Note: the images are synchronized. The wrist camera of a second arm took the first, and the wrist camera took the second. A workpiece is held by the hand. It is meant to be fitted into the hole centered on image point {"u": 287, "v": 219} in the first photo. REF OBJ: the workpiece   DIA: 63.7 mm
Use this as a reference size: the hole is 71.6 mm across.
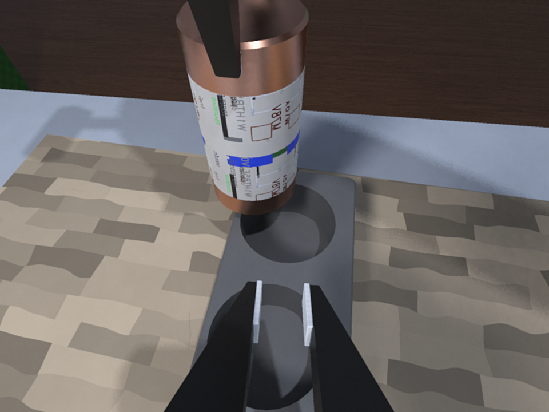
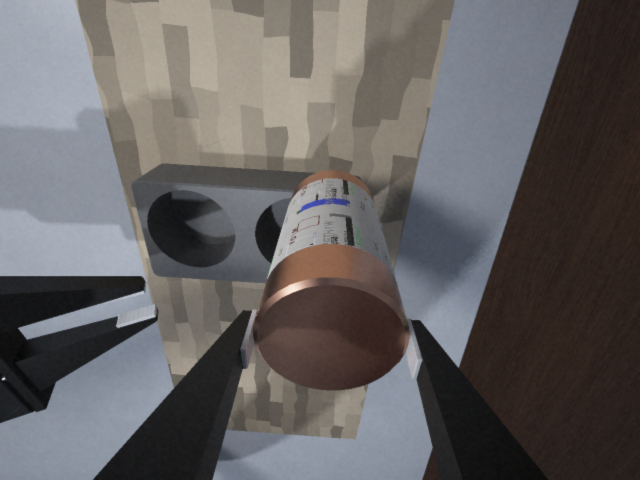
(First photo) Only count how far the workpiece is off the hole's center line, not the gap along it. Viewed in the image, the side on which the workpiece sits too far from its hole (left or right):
Left

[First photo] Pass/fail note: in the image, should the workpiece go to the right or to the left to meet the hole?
To the right

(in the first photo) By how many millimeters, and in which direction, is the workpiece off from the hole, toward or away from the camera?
30.0 mm away from the camera
